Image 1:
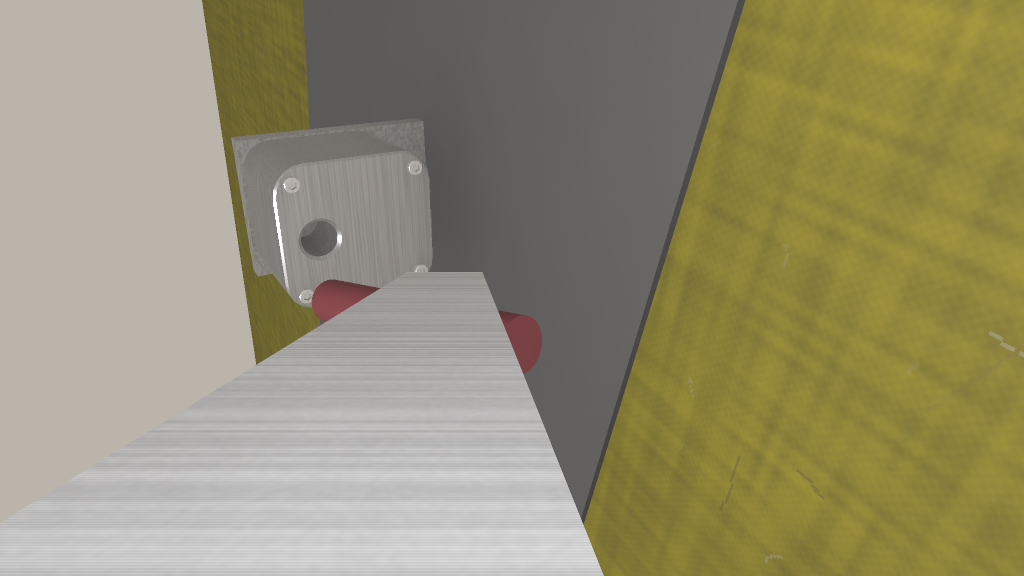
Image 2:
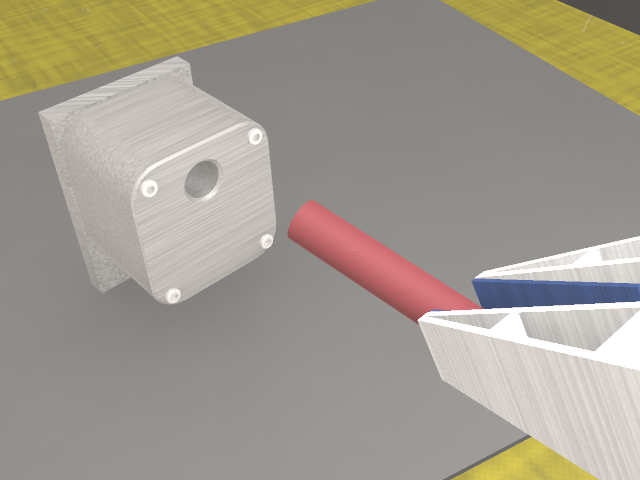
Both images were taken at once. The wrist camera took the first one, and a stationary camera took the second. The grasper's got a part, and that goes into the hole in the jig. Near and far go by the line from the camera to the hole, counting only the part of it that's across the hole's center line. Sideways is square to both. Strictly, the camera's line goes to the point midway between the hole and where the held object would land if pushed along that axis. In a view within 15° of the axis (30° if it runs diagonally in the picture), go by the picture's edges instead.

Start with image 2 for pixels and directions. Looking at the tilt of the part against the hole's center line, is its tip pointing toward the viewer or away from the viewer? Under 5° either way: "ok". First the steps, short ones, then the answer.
If it were straight, the part would be seen about 52° from end-on
It's seen about 69° from end-on
Its rear end leans 69 - 52 = 17° away from the viewer, so its tip points toward the viewer
Answer: Toward

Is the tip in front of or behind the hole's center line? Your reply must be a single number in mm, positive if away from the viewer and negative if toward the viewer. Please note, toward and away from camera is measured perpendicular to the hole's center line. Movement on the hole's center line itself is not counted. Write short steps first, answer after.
Image 2: tip at [301, 219], hole at [204, 181]
Image 1: tip at [331, 301], hole at [320, 239]
Let g be the gap along the axis, d the offset away from image 2's camera, and s the offset downward in image 2
s ≈ -6.0 mm
In image 2 it looks 23.5 mm out along the axis: 0.7 g + 0.71 d + 0.01 s = 23.5
In image 1 it looks 9.0 mm across the axis (down is positive): -1.0 d = 9.0
Solving: g = 42.8 mm, d = -9.0 mm
Answer: -9.0
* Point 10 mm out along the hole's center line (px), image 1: [331, 249]
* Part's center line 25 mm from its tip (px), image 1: [389, 314]
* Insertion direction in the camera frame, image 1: [-0.53, -0.35, 0.78]
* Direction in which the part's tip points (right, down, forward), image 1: [-0.69, -0.11, 0.71]
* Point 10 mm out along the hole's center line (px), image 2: [225, 196]
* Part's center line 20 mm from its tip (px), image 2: [371, 265]
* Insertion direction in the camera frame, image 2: [-0.67, -0.45, 0.59]
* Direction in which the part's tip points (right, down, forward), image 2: [-0.79, -0.52, 0.33]
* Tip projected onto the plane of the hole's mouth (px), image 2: [196, 149]
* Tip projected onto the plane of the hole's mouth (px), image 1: [284, 248]

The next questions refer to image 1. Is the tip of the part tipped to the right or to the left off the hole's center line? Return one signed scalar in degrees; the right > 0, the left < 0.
-13

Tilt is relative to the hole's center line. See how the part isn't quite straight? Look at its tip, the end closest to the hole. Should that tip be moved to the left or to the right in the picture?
Right
